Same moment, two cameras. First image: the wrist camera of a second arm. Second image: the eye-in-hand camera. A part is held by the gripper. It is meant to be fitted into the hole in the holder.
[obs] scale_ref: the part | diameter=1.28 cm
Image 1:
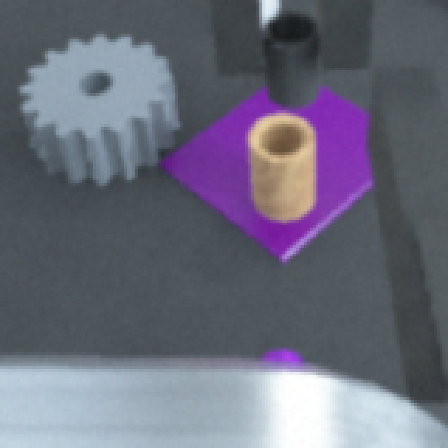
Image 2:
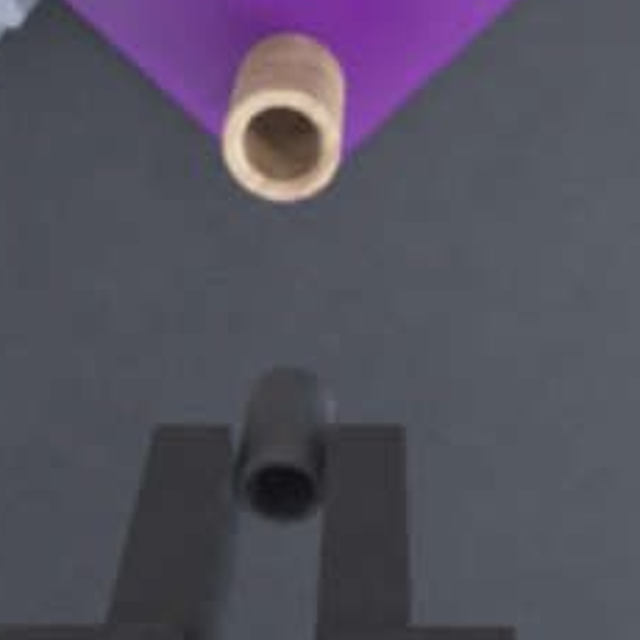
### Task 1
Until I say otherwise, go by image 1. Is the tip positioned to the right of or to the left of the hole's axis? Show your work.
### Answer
Tip at [292, 89], hole at [281, 136]
Gap along the axis ≈ 39.6 mm
Pushed straight in, it lands at [295, 196]
Its miss has a component of 12.1 px right
Scale that way ≈ 3.58 px/mm
Offset = 12.1 / 3.58 = 3.4 mm
Answer: right
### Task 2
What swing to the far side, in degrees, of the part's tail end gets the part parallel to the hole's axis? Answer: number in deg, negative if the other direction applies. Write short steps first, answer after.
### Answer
Tip at [292, 89]
10 mm back along its center line: [291, 59]
If it were straight, that would be at [292, 58]
The difference has a component of 1.6 px to the near side
At about 2.82 px/mm, that's 1.6 / 2.82 = 0.6 mm
Its tail end leans asin(0.6 / 10) = 3° that way, so its tip points to the far side
Answer: +3
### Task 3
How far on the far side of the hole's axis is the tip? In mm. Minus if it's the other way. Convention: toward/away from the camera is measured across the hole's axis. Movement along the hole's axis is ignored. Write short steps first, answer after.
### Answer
Image 1: tip at [292, 89], hole at [281, 136]
Image 2: tip at [290, 402], hole at [281, 147]
Let g be the gap along the axis, d the offset away from image 1's camera, and s the offset to the right in image 1
s ≈ 3.4 mm
In image 1 it looks 11.2 mm out along the axis: 0.69 g + 0.72 d - 0.01 s = 11.2
In image 2 it looks 35.8 mm out along the axis: 0.4 g - 0.9 d - 0.16 s = 35.8
Solving: g = 39.9 mm, d = -22.6 mm
Answer: -22.6
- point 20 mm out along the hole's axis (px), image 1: [279, 85]
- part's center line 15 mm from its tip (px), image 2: [283, 469]
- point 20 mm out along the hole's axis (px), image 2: [272, 201]
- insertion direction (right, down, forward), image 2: [0.01, -0.61, 0.80]
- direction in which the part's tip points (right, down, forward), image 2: [0.02, -0.65, 0.76]
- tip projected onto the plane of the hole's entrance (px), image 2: [303, 270]
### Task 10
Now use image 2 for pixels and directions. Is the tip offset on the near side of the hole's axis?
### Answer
no
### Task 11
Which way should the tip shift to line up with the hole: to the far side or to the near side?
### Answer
near side
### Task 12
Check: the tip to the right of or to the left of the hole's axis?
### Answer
right
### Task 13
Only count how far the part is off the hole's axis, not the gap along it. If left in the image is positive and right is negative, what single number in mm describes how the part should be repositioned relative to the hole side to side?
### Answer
+6.3 mm
